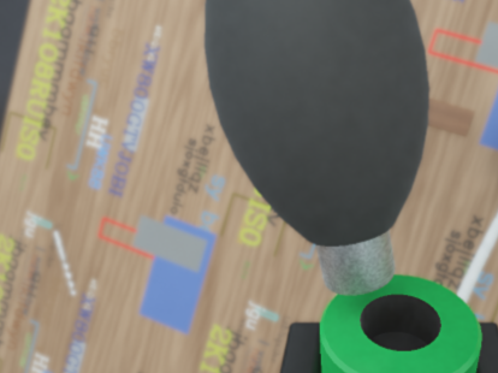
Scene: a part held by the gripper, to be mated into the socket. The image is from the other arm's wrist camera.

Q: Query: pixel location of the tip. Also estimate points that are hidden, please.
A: (360, 276)

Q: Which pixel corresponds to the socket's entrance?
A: (400, 320)

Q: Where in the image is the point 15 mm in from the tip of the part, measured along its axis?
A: (331, 130)

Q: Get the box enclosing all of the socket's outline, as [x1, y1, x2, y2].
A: [360, 294, 441, 351]

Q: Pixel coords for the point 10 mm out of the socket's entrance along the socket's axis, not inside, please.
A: (406, 238)

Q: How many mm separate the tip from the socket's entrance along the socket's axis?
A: 4.2 mm

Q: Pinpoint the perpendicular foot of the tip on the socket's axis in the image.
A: (402, 288)

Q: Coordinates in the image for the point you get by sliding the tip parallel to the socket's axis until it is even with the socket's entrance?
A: (359, 307)

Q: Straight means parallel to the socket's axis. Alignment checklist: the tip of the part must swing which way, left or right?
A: left

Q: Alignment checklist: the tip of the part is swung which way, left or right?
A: right

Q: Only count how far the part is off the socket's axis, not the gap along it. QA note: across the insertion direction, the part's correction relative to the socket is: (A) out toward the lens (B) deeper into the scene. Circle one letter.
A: A

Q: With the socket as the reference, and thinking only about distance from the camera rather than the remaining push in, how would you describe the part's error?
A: Further from the camera than the target

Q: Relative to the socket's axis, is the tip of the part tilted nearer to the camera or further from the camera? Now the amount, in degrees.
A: 7° nearer

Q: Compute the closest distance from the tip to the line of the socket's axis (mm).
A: 4.6
